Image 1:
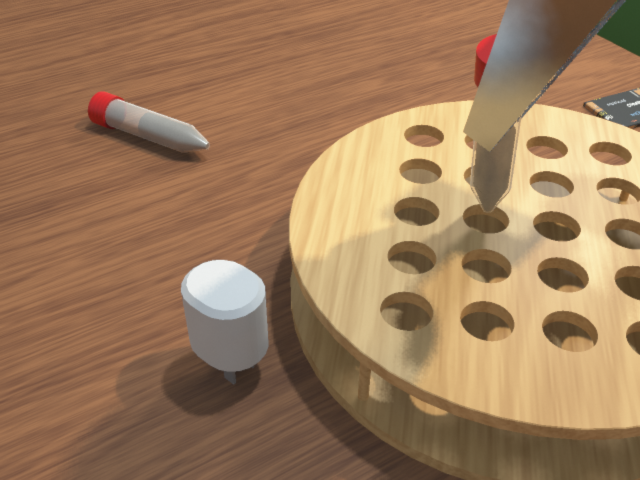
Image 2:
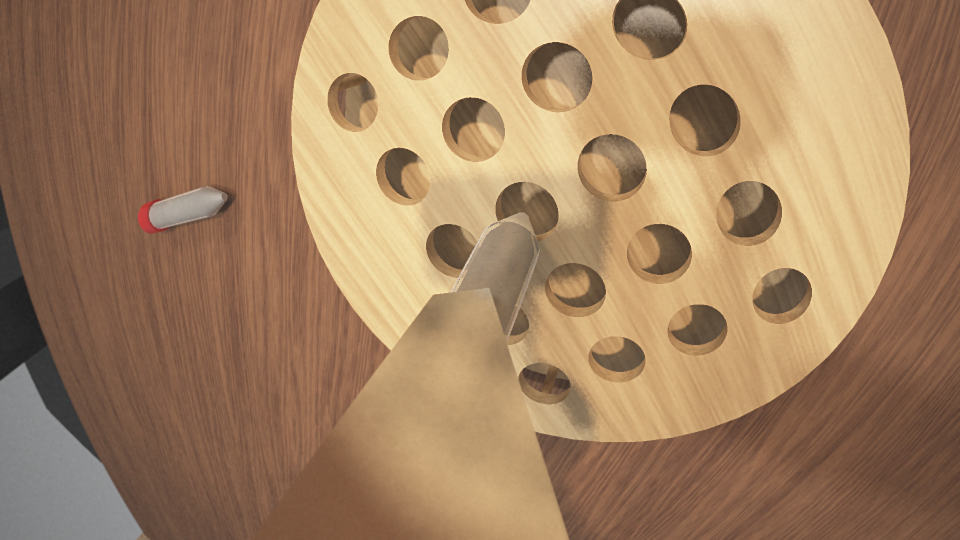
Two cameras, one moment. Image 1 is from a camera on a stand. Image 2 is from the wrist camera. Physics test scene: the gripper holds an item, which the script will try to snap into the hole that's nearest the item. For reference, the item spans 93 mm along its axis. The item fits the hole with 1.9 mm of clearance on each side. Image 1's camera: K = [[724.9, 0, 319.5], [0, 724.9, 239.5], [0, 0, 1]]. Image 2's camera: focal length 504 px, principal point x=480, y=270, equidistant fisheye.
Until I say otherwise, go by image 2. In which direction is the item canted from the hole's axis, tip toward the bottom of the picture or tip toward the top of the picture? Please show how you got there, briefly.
Tip at x=522, y=218
30 mm back along its center line: x=498, y=271
If it were straight, that would be at x=496, y=256
The difference has a component of 15.7 px toward the bottom of the picture
At about 3.03 px/mm, that's 15.7 / 3.03 = 5.2 mm
Its back end leans asin(5.2 / 30) = 10° that way, so its tip points toward the top of the picture
Answer: Up
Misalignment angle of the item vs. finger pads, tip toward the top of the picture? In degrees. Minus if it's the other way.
9
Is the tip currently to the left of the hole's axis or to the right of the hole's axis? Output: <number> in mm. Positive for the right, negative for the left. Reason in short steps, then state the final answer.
Tip at x=522, y=218, hole at x=526, y=212
Gap along the axis ≈ 5.6 mm
Pushed straight in, it lands at x=526, y=212
Its miss has a component of 0.1 px to the left
Scale that way ≈ 2.8 px/mm
Offset = 0.1 / 2.8 = 0.0 mm
Answer: 0.0
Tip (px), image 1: x=487, y=209
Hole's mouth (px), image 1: x=485, y=218
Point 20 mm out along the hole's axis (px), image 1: x=492, y=186
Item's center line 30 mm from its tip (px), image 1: x=492, y=165
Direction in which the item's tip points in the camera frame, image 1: [0.10, 0.64, 0.76]
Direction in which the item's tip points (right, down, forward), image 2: [0.30, -0.60, 0.74]
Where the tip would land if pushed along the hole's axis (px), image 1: x=485, y=218
